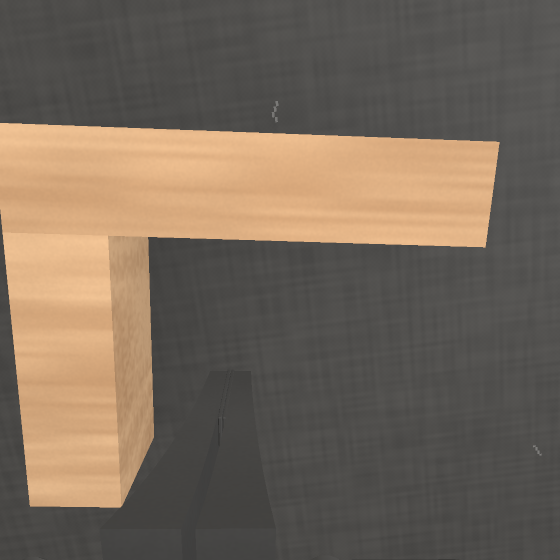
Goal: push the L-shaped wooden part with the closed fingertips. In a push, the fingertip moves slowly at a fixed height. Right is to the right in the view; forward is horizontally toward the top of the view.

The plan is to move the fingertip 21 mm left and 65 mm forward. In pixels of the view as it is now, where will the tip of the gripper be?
(137, 148)

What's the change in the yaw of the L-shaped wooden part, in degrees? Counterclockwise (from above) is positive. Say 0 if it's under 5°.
0

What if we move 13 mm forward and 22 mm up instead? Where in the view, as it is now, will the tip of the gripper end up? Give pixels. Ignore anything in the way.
(221, 384)

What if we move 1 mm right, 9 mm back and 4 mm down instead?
(235, 414)

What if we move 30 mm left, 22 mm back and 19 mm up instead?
(100, 513)

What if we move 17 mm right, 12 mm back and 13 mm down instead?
(291, 408)

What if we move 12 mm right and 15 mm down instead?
(273, 369)
